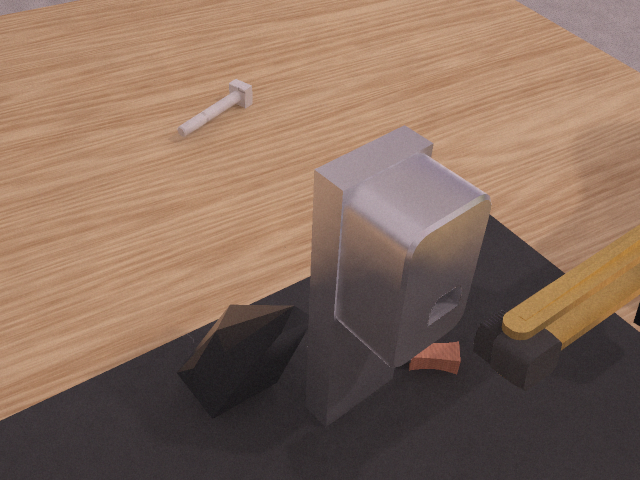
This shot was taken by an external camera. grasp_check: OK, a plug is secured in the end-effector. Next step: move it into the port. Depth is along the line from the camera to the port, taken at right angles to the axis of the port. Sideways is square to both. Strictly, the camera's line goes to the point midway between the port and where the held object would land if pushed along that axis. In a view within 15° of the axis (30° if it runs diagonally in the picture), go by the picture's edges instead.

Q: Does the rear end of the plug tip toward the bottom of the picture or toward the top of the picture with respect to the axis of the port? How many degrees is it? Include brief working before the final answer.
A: Leading end at [490, 328]
20 mm back along its center line: [527, 355]
If it were straight, that would be at [528, 357]
The difference has a component of 1.5 px toward the top of the picture
At about 2.48 px/mm, that's 1.5 / 2.48 = 0.6 mm
Its rear end leans asin(0.6 / 20) = 2° that way, so its leading end points toward the bottom of the picture
Answer: up, 2°
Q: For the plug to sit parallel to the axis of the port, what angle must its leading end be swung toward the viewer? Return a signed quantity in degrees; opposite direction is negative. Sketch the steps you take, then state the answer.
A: If it were straight, the plug would be seen about 72° from end-on
It's seen about 65° from end-on
Its rear end leans 72 - 65 = 7° toward the viewer, so its leading end points away from the viewer
Answer: +7
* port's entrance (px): [445, 304]
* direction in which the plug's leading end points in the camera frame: [-0.60, -0.47, 0.65]
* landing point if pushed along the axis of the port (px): [452, 299]
